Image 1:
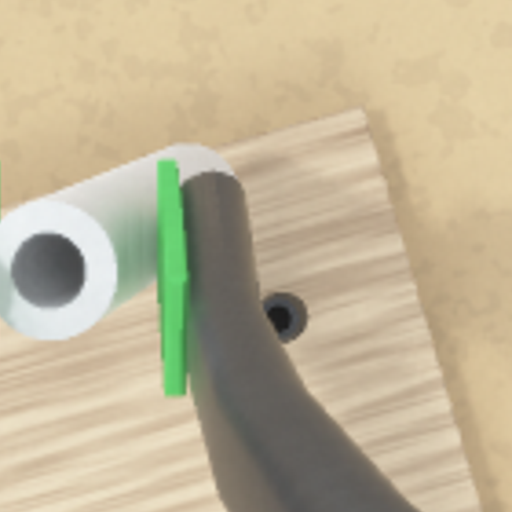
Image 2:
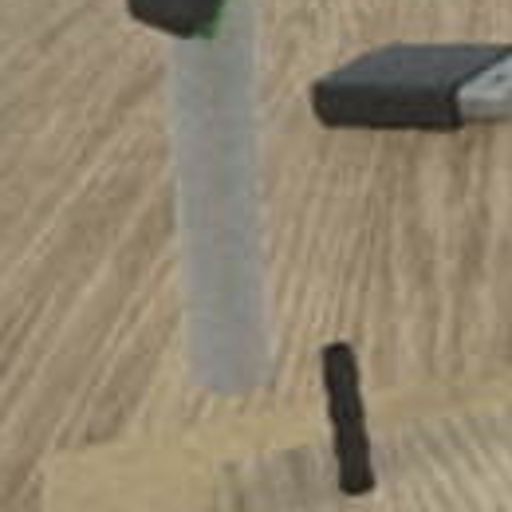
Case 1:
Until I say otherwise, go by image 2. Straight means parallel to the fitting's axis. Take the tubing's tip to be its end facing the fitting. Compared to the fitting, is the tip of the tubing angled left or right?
Left.
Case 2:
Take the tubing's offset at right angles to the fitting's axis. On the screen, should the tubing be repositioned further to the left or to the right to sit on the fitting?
It should be repositioned further to the right.
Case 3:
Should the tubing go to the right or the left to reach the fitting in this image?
The right
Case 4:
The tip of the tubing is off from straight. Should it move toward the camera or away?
toward
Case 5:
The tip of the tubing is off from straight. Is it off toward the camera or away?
away
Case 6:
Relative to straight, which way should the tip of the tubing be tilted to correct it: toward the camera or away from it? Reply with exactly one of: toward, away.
toward
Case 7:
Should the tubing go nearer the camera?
No
